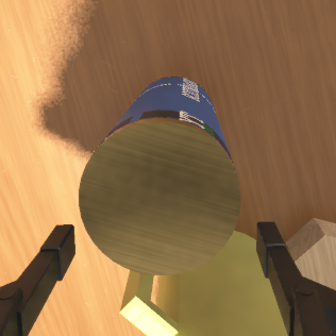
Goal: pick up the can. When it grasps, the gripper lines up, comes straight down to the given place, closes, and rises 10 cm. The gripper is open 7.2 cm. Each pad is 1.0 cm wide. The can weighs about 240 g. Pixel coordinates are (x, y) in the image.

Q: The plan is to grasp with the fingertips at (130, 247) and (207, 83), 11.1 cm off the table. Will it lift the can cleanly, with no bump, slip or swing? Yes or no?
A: Yes
